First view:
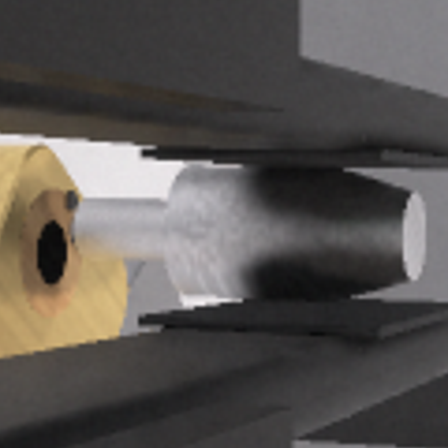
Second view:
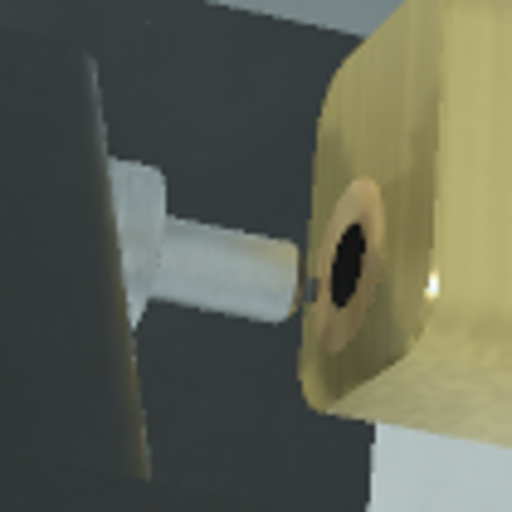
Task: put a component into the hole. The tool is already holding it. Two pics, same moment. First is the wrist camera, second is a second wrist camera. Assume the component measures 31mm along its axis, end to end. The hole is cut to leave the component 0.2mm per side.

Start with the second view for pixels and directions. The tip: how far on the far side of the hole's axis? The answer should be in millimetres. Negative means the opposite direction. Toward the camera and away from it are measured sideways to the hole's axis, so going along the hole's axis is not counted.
1.2

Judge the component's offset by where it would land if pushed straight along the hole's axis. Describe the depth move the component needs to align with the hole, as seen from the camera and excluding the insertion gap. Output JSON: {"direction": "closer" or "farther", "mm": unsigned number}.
{"direction": "closer", "mm": 1.2}

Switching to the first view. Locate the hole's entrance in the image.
[51, 253]

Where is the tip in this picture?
[79, 227]

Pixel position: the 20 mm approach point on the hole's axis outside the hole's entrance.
[255, 260]

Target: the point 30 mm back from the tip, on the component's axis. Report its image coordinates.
[399, 236]

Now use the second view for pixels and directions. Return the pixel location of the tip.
[294, 285]

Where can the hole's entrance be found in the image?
[347, 265]

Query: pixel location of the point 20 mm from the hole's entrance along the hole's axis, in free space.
[58, 204]

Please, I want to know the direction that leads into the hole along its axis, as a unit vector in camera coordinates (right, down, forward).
[0.97, 0.20, 0.14]

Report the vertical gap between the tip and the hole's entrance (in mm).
2.9 mm

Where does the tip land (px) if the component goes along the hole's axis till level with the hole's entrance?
[335, 294]

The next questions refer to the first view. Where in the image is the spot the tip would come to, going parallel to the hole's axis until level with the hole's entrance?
[51, 226]
